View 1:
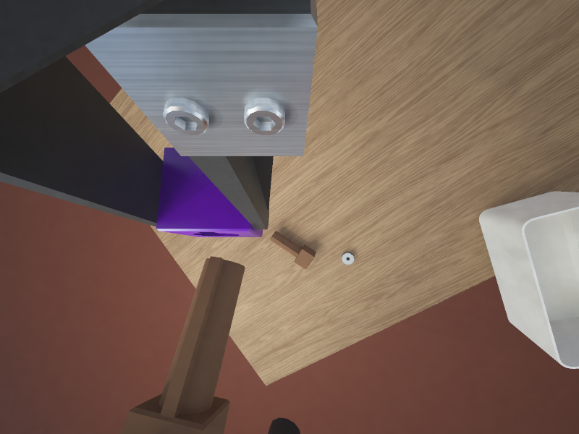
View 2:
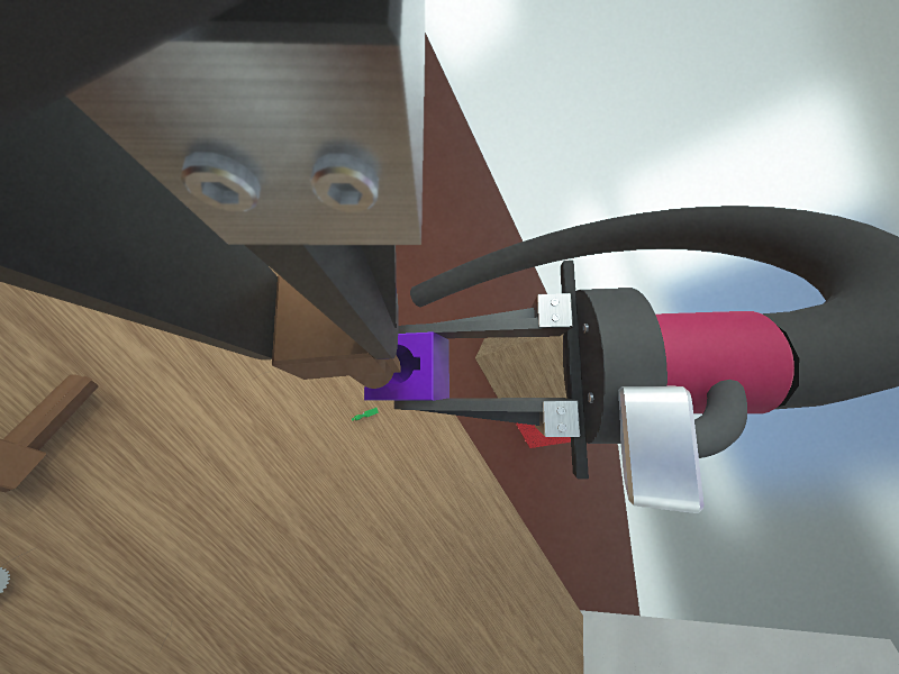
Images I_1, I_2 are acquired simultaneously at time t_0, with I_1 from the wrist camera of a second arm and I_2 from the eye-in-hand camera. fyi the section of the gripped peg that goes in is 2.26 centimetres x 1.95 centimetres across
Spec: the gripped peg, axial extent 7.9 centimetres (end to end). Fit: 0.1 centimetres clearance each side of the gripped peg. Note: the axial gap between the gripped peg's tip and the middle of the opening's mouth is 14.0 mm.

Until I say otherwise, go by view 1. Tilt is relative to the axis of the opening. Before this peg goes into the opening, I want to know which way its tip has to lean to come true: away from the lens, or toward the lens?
Toward the lens
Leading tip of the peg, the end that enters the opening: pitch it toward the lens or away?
Toward the lens
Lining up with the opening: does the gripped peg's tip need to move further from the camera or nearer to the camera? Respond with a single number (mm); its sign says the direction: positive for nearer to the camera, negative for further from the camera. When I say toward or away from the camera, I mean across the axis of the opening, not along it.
4.1
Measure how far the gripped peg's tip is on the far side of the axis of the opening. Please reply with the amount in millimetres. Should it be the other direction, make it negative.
4.1
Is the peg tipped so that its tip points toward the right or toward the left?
Its tip points toward the right.
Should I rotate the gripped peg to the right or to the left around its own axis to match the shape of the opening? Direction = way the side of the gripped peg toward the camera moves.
Right
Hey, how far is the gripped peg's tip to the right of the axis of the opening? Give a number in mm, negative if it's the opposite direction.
4.8
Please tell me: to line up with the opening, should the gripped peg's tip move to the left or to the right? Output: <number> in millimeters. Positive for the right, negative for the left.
-4.8
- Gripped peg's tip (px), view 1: x=225, y=263
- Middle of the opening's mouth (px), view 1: x=216, y=234
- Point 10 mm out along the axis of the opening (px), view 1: x=215, y=255
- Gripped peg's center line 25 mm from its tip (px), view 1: x=210, y=318
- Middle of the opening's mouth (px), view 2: x=395, y=363
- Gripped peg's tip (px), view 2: x=375, y=369
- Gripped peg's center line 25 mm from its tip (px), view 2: x=364, y=358
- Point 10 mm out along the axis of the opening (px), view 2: x=388, y=362
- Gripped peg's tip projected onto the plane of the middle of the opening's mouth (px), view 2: x=386, y=370
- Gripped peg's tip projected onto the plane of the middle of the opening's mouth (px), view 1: x=227, y=235
